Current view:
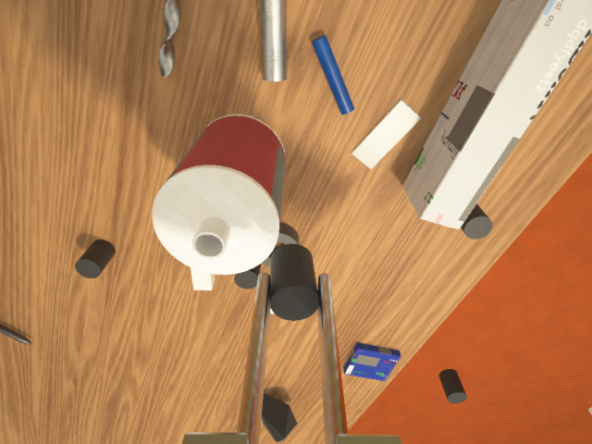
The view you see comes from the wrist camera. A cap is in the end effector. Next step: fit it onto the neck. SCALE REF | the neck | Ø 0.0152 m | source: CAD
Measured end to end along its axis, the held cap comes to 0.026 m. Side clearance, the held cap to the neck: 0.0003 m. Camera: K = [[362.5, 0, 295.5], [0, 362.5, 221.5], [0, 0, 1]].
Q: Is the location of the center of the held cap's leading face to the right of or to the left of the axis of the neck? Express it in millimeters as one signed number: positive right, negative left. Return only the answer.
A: 36.9

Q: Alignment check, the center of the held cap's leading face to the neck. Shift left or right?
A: left

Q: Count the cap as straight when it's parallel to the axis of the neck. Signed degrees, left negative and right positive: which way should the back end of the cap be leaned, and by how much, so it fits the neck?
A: -4°

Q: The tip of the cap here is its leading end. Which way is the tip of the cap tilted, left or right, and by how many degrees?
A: Left, 4 degrees
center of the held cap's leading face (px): [291, 260]
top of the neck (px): [208, 245]
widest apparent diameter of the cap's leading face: 42 px
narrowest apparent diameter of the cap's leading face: 33 px
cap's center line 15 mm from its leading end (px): [293, 284]
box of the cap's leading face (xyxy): [270, 243, 312, 276]
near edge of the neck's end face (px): [210, 232]
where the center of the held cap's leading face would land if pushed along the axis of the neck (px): [291, 250]
